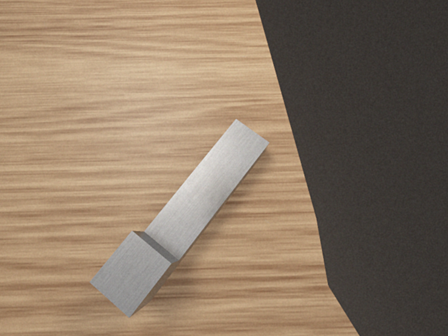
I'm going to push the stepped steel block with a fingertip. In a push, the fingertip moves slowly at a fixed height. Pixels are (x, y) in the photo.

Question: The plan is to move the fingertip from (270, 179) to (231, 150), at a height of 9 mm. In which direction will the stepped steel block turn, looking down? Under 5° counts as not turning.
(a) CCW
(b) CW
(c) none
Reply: a
